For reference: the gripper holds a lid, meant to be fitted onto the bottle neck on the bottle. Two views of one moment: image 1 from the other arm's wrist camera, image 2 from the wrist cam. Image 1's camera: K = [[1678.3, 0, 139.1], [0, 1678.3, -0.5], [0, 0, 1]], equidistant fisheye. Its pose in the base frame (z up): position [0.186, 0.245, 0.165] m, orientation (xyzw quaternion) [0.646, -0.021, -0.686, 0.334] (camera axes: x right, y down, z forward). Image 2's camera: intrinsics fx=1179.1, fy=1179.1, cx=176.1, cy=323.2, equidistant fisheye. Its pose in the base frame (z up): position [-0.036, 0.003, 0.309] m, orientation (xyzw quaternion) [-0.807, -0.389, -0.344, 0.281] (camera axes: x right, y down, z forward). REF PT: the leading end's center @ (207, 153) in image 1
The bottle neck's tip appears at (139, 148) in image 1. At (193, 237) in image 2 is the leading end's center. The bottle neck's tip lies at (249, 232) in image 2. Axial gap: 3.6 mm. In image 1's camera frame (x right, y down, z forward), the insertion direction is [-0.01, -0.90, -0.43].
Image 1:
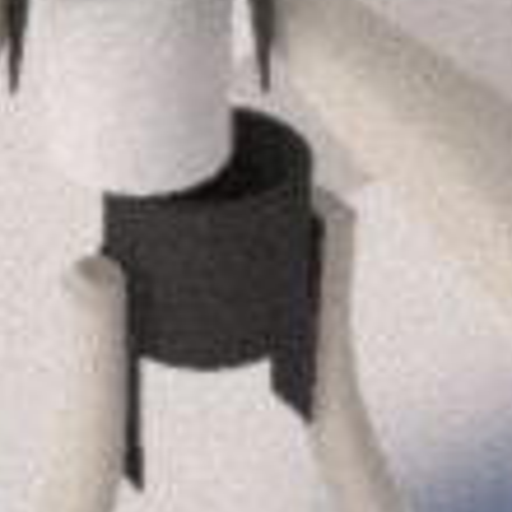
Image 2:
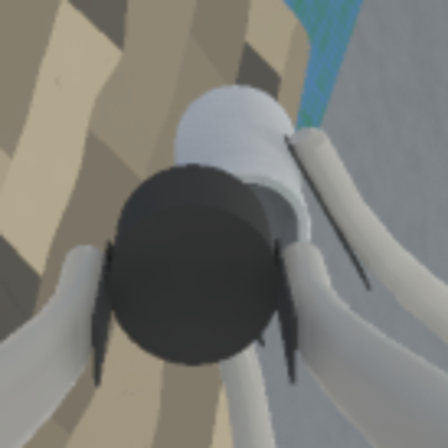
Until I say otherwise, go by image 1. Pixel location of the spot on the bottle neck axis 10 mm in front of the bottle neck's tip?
(140, 222)

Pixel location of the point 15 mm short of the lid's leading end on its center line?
(206, 259)

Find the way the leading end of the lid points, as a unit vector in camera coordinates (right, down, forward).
[-0.01, -0.90, -0.43]

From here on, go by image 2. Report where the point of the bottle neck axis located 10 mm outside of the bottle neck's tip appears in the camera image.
(252, 251)

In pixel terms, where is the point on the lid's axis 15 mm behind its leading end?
(193, 269)

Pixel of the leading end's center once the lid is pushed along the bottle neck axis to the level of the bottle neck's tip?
(192, 230)

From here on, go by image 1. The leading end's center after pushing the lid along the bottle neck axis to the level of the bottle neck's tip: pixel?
(208, 126)

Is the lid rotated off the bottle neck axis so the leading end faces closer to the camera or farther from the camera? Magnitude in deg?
0.0 deg

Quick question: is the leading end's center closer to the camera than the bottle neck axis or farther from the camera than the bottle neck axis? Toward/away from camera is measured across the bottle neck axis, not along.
farther

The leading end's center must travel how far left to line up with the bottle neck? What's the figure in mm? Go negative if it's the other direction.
7.8

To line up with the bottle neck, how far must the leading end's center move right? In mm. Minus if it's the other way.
-7.8
